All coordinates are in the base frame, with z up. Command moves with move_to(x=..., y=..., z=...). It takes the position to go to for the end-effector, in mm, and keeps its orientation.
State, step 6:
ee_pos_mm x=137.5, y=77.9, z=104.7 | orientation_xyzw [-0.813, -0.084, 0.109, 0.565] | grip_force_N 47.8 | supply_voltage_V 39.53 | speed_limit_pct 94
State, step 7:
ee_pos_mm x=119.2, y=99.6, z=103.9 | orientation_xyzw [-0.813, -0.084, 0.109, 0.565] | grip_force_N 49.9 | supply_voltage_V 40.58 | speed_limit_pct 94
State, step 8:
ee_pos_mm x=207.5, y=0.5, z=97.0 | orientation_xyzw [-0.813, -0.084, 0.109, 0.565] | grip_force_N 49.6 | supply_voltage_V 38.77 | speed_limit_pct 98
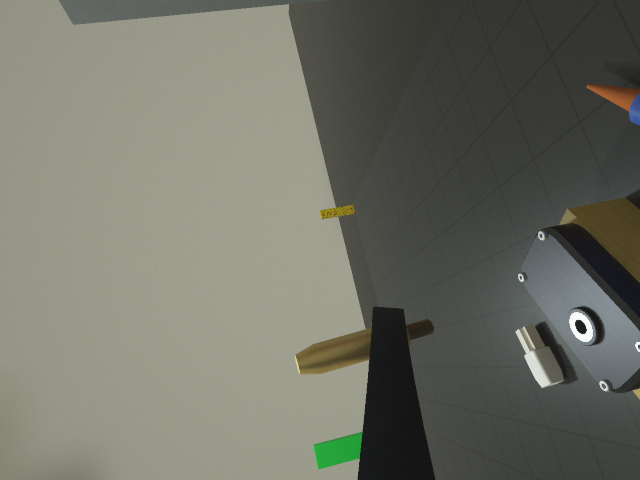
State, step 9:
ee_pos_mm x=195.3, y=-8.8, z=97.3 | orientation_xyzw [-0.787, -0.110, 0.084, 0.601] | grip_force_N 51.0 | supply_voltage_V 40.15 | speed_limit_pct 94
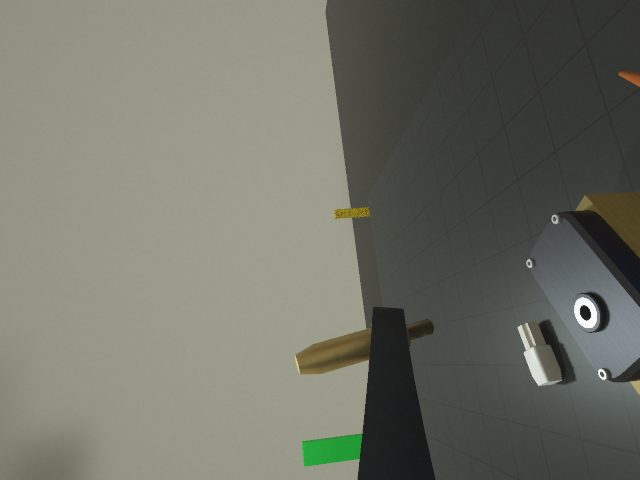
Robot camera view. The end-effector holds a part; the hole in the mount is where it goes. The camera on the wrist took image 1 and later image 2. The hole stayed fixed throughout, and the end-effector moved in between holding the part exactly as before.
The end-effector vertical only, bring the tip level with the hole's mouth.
move_to(x=195.3, y=-8.8, z=34.4)

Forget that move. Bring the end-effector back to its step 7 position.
move_to(x=119.2, y=99.6, z=103.9)
